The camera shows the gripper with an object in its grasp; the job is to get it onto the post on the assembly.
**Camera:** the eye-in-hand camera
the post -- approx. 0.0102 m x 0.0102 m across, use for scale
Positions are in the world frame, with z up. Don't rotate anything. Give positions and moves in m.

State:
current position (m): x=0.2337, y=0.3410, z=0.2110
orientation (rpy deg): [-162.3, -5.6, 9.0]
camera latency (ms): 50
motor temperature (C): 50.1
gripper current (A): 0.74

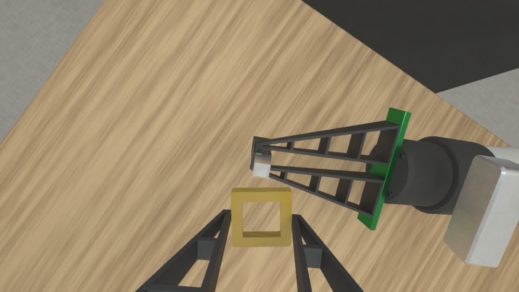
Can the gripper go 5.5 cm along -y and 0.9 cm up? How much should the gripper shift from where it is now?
x=0.0000, y=-0.0550, z=0.0090
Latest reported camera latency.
50 ms
